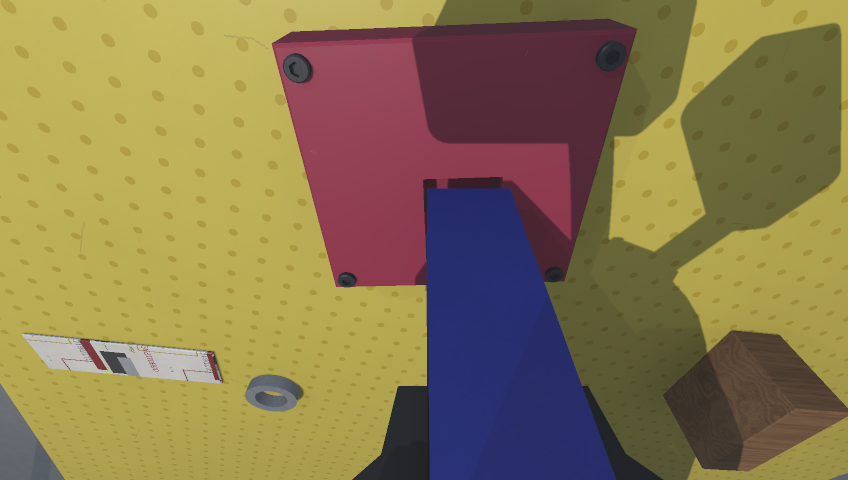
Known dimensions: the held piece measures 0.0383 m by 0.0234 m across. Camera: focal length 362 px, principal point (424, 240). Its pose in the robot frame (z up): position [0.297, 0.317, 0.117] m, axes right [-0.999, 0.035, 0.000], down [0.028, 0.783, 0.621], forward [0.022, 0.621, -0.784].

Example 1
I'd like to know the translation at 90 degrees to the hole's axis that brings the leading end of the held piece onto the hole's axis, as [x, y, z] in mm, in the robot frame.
[0.0, 2.7, 0.0]
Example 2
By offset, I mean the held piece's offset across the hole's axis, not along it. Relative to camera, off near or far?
Near
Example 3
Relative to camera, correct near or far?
Far
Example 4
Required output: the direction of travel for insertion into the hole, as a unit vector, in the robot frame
[0.00, 0.00, -1.00]
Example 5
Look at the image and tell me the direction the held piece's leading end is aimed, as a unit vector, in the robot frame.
[0.00, 0.00, -1.00]
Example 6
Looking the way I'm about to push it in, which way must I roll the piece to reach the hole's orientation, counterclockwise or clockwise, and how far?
Counterclockwise, 2°.
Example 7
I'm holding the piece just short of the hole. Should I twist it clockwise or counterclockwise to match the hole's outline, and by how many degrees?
Counterclockwise, 2 degrees.
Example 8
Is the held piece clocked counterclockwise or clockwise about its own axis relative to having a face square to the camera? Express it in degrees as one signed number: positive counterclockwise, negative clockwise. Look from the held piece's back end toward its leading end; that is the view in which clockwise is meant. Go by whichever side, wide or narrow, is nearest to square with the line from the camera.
-10
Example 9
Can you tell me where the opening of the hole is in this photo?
(461, 229)
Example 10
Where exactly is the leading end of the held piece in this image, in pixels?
(463, 241)
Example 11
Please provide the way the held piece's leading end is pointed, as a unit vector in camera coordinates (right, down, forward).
[0.00, -0.62, 0.78]
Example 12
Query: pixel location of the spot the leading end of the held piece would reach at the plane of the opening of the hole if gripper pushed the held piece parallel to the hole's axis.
(461, 222)
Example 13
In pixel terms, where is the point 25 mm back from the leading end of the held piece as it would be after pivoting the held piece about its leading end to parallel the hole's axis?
(472, 301)
